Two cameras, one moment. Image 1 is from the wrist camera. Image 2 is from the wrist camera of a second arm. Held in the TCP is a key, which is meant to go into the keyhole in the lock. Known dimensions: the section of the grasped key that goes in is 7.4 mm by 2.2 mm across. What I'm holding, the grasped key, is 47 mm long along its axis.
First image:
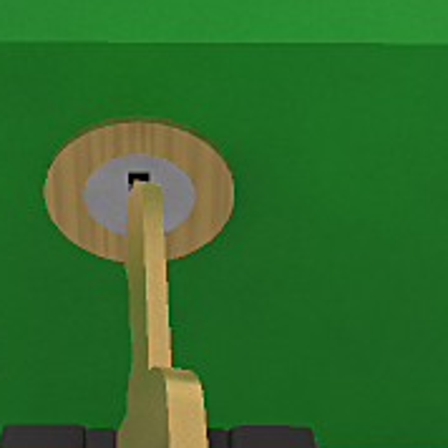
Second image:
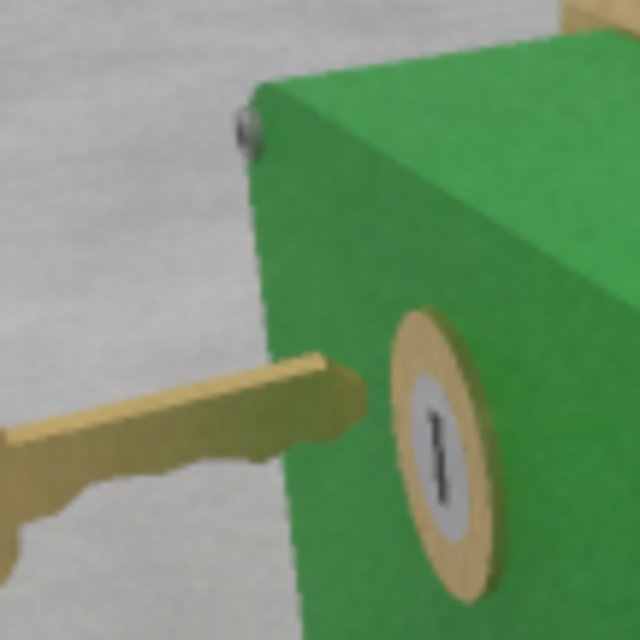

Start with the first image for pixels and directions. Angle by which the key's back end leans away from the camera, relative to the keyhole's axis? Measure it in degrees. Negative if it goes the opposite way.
2.6
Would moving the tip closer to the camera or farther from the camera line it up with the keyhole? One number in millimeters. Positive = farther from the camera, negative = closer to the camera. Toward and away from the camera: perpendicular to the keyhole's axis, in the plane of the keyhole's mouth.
6.5
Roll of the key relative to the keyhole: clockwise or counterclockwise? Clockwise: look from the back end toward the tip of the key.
Clockwise
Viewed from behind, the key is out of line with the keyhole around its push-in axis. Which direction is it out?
Clockwise
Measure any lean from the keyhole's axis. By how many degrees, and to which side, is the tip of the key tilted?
2.5° to the left
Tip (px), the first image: (141, 188)
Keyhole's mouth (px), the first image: (139, 196)
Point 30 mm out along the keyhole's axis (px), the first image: (133, 408)
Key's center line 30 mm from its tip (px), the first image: (149, 425)
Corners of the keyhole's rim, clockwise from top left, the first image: (128, 172), (149, 172), (149, 219), (129, 219)
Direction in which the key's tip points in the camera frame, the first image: [-0.03, -0.62, 0.79]
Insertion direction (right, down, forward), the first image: [0.01, -0.58, 0.81]
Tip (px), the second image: (362, 392)
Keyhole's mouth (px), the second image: (439, 458)
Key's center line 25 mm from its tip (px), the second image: (45, 470)
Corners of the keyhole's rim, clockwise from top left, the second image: (430, 406), (440, 415), (449, 509), (439, 500)
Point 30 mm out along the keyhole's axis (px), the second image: (60, 531)
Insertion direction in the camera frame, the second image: [0.93, -0.23, 0.28]
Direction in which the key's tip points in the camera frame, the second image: [0.91, -0.28, 0.30]
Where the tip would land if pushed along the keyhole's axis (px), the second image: (433, 378)
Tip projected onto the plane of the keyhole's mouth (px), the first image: (142, 155)
